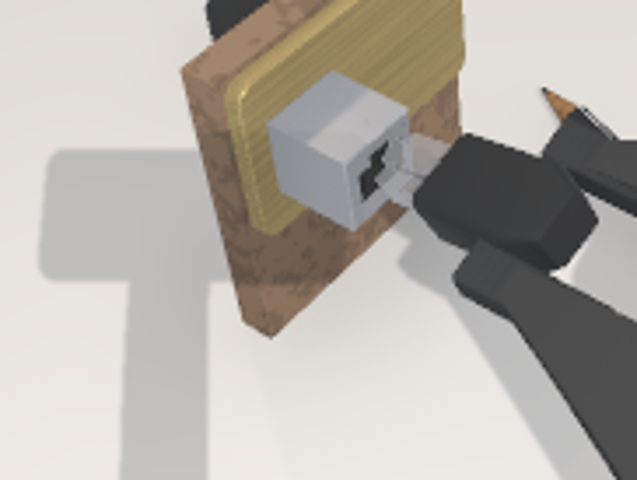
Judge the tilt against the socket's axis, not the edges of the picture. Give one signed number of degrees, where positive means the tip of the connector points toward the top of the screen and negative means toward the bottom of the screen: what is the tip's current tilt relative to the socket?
-4

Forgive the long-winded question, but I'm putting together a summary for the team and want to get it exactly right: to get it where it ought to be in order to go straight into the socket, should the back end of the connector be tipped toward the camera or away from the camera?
Away

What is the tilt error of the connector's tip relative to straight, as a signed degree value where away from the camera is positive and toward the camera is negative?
+21°

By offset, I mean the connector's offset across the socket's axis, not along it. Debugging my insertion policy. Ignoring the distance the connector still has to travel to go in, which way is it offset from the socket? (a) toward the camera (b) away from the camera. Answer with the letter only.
b

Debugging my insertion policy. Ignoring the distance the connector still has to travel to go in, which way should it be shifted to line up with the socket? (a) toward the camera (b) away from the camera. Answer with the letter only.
a

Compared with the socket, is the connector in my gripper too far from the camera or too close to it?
It's too far from the camera.

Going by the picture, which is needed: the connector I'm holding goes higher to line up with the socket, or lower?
lower

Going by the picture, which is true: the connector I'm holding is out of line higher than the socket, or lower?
higher

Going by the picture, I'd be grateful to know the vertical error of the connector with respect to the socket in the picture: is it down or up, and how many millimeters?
Up, 2 mm

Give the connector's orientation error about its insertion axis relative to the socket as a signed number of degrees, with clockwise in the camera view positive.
-18°

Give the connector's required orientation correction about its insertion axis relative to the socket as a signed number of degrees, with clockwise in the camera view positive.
18°
